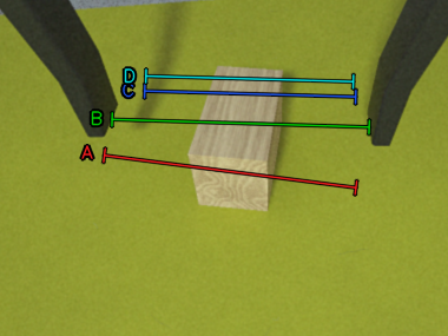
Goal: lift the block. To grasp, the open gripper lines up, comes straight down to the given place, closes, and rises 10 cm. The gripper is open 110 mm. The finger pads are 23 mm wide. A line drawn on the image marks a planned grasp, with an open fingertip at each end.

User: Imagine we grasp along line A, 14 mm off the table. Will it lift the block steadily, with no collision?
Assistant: Yes.
